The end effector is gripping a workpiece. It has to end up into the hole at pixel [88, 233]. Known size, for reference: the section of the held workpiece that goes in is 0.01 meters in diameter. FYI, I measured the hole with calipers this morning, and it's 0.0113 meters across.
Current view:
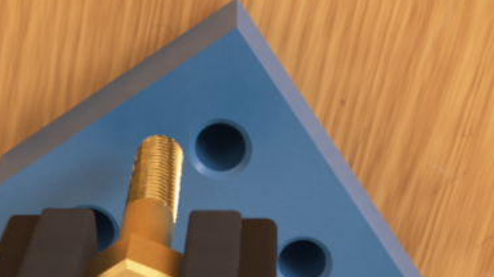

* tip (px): (160, 155)
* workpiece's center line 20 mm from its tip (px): (152, 197)
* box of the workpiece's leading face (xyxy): [137, 134, 182, 176]
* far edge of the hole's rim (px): (82, 255)
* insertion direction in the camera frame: [-0.04, -0.39, 0.92]
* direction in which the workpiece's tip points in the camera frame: [-0.04, -0.48, 0.88]
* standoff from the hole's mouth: 7.9 mm
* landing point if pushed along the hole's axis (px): (162, 144)
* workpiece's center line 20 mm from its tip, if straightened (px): (152, 187)

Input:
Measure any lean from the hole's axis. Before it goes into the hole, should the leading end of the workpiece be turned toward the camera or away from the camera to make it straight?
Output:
away

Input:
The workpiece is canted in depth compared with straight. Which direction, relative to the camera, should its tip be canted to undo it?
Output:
Away from the camera

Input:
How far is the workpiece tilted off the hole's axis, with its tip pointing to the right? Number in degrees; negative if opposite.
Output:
-2

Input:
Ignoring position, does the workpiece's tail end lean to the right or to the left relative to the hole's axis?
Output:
right

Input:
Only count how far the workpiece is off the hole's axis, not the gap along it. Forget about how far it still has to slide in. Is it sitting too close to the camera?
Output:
Yes

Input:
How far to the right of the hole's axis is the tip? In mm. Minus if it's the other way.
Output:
9.8

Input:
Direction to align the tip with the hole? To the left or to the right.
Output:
left
